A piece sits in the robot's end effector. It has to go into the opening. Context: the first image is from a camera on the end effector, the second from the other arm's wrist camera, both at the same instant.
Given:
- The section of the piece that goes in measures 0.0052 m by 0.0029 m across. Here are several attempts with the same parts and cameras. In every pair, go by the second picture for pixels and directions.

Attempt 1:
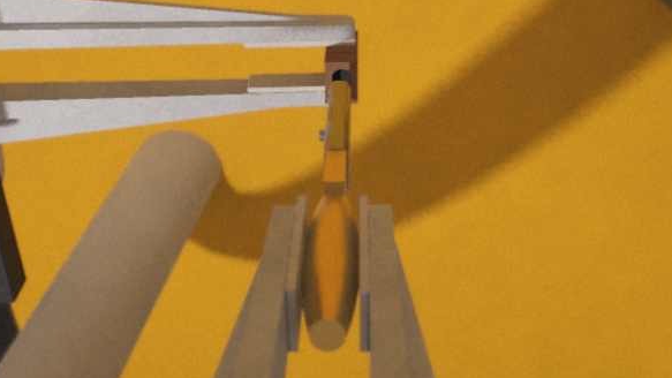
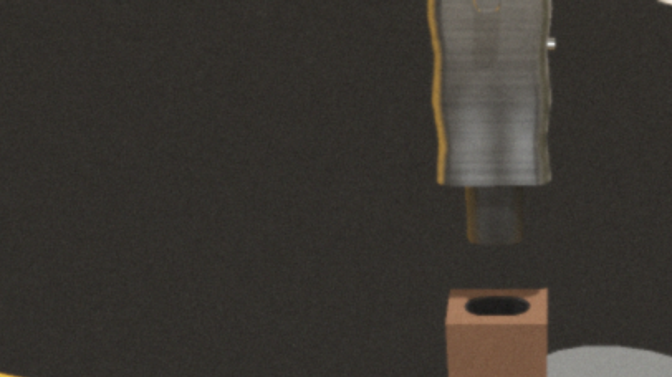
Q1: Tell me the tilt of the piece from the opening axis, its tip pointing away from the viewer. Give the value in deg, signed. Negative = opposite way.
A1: 0
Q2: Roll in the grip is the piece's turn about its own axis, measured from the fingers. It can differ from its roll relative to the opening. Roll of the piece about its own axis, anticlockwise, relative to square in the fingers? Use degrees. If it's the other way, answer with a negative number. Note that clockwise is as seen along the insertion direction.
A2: 0
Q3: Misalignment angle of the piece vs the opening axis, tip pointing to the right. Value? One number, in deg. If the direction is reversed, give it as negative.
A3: 0

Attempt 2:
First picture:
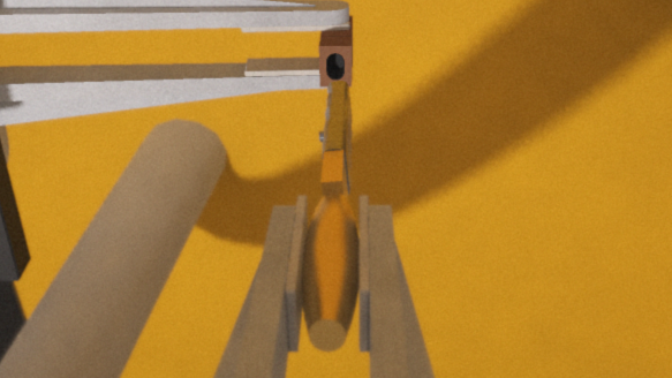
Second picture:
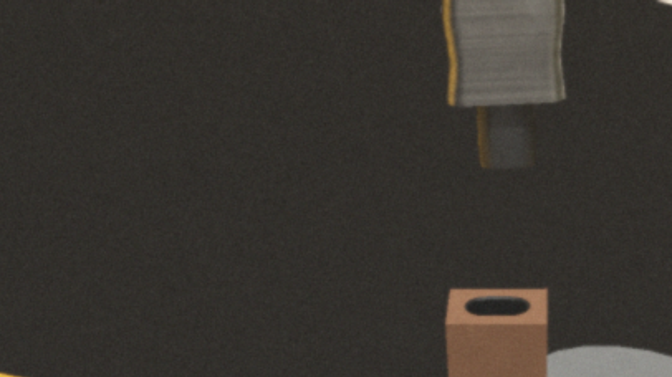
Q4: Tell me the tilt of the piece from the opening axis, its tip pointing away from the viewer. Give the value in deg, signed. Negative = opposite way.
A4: 0
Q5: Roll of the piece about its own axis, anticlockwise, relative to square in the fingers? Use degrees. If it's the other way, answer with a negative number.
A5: 5
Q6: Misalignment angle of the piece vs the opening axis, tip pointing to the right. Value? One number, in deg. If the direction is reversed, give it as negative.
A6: 1

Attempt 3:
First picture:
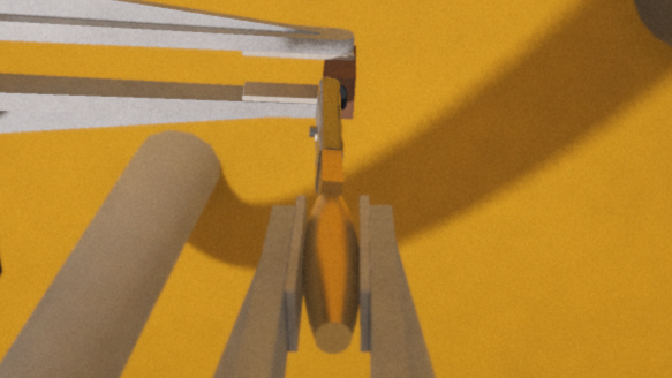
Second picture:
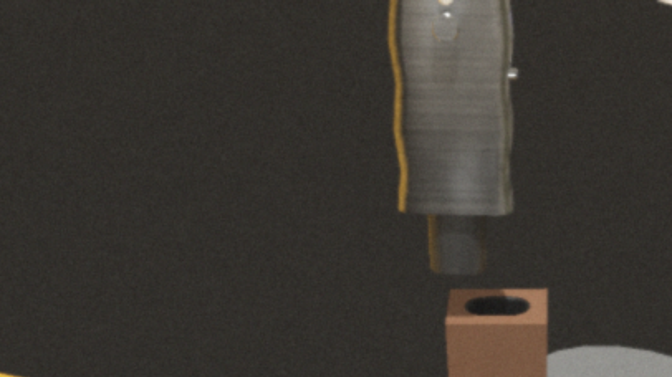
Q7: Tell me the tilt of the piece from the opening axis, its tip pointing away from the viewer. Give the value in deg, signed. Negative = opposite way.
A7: -2
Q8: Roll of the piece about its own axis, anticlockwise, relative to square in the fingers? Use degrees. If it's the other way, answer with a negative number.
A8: -7
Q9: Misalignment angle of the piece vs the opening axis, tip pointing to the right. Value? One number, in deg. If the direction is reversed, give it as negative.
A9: -1

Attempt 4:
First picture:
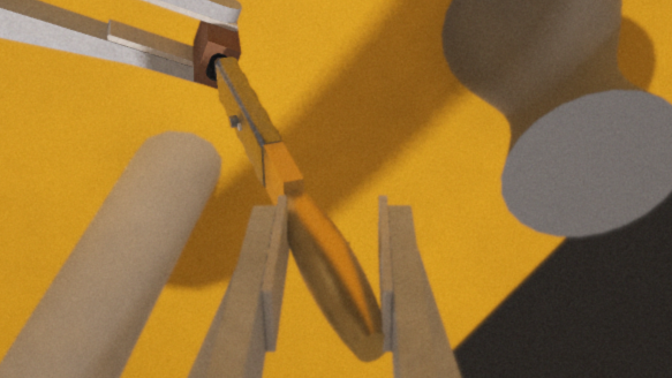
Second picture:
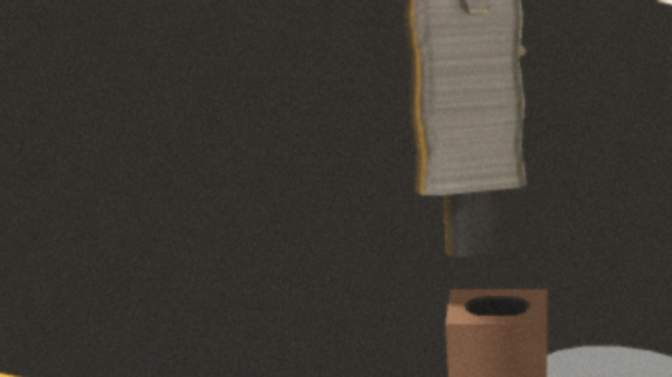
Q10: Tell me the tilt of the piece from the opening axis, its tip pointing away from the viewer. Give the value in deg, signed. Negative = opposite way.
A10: -12
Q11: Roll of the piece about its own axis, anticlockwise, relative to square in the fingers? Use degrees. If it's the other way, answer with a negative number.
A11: -1
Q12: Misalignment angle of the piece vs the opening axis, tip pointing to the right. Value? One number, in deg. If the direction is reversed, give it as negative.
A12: 0
